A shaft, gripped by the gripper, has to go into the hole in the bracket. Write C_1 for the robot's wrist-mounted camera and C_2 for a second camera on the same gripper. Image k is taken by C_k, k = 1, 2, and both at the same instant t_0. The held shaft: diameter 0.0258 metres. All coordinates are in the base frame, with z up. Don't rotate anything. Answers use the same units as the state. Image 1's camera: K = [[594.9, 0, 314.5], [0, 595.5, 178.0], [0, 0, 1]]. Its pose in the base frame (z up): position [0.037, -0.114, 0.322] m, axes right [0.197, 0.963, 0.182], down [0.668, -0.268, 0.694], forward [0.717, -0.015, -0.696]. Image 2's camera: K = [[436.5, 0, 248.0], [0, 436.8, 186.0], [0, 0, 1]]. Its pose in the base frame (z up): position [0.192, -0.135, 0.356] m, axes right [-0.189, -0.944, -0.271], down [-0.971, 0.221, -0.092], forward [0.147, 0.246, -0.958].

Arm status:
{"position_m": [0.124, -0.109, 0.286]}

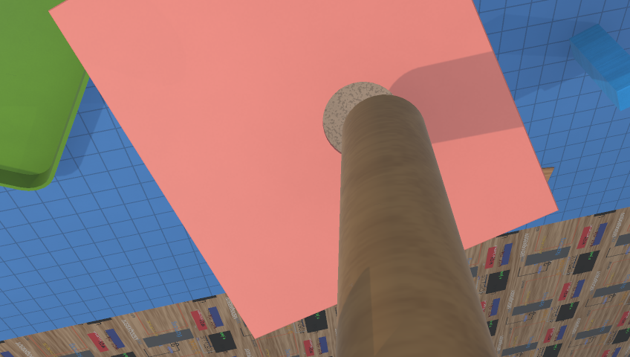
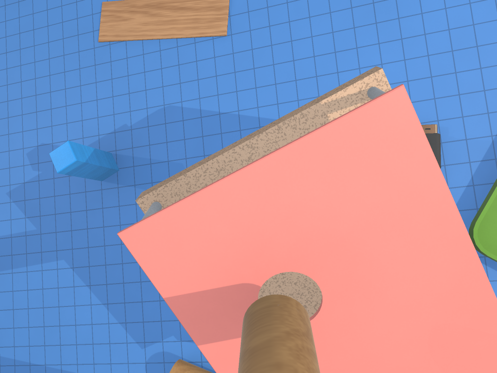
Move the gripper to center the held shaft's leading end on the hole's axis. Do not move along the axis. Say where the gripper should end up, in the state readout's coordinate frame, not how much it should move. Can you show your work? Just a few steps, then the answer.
Now at [0.124, -0.109, 0.286]
Move by [-0.001, -0.006, -0.001]
x: 0.124 - 0.001 = 0.123
y: -0.109 - 0.006 = -0.115
z: 0.286 - 0.001 = 0.285
Answer: [0.123, -0.115, 0.285]
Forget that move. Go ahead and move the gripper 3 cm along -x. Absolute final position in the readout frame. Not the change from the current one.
[0.094, -0.109, 0.286]
